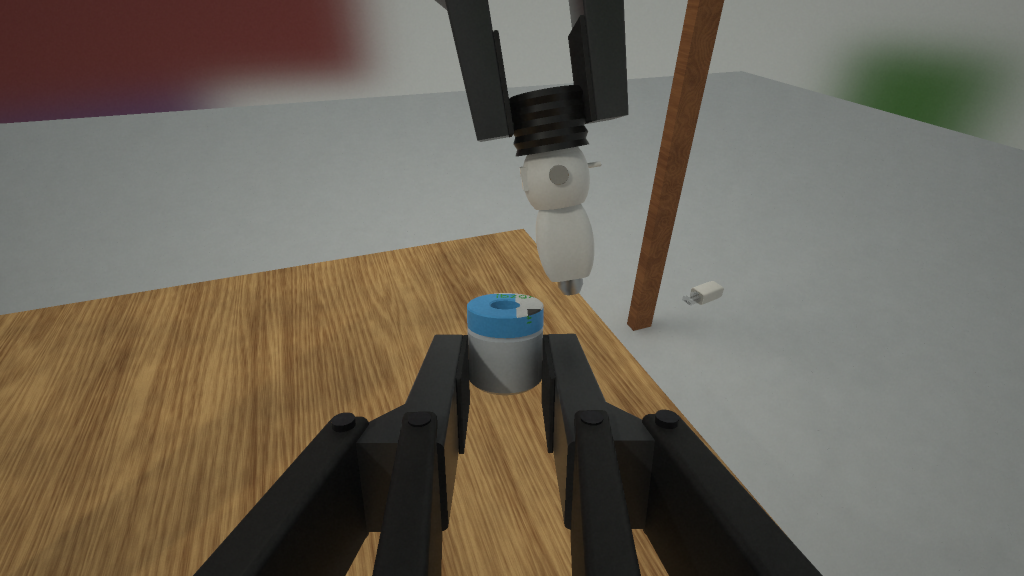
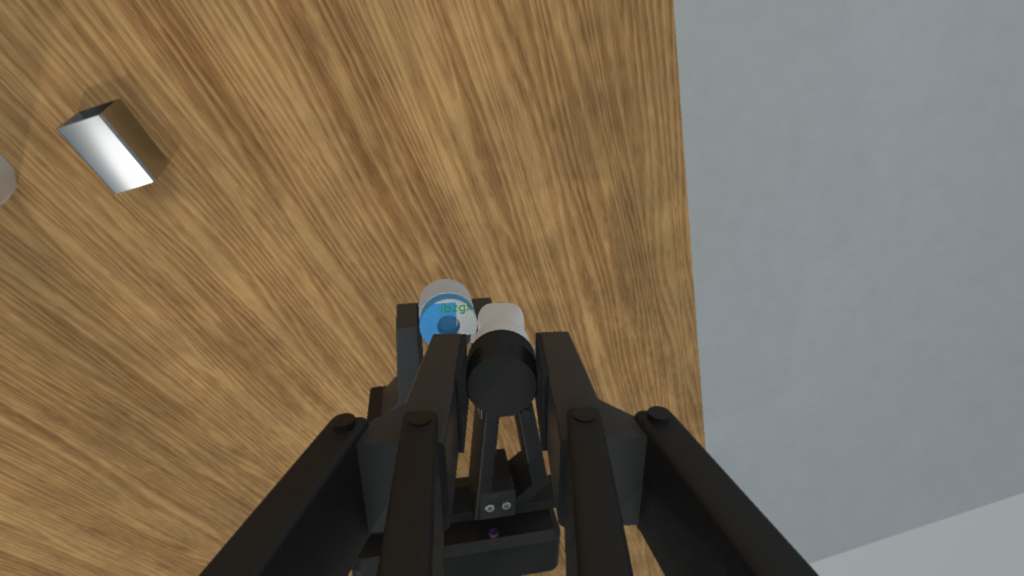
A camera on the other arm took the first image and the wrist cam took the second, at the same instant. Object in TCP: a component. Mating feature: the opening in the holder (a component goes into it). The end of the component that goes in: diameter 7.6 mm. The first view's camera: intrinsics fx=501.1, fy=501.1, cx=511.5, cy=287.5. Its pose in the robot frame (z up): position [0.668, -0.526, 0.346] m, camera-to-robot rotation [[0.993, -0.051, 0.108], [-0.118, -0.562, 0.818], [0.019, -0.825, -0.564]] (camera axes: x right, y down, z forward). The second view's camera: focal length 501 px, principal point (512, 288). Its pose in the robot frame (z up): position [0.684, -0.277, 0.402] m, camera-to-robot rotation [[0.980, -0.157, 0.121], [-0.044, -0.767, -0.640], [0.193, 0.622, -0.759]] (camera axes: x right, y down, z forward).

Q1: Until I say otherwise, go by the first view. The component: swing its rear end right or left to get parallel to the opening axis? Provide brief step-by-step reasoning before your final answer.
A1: Tip at (571, 292)
50 mm back along its center line: (547, 119)
If it were straight, that would be at (577, 116)
The difference has a component of 29.6 px left
At about 3.68 px/mm, that's 29.6 / 3.68 = 8.0 mm
Its rear end leans asin(8.0 / 50) = 9° that way, so its tip points right
Answer: right
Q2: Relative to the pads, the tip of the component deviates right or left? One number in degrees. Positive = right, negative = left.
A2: 0
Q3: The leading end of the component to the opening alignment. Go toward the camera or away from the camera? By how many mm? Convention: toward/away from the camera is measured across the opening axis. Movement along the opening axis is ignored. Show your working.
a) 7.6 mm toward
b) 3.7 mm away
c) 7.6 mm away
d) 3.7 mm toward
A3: The first view: tip at (571, 292), opening at (505, 304)
The second view: tip at (500, 308), opening at (448, 326)
Let g be the gap along the axis, d the offset away from the first view's camera, and s the offset to the right in the first view
s ≈ 19.4 mm
In the first view it looks 3.3 mm out along the axis: 0.95 g + 0.32 d - 0.02 s = 3.3
In the second view it looks -3.1 mm out along the axis: 0.43 g - 0.89 d + 0.16 s = -3.1
Solving: g = 1.3 mm, d = 7.6 mm
Answer: a
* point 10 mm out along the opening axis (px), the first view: (505, 270)
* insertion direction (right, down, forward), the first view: [0.00, 0.96, 0.29]
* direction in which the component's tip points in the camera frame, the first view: [0.16, 0.95, 0.26]
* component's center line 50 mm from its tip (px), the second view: (501, 374)
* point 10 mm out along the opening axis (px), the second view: (450, 337)
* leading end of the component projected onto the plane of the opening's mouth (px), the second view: (500, 307)
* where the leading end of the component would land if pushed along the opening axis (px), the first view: (571, 296)
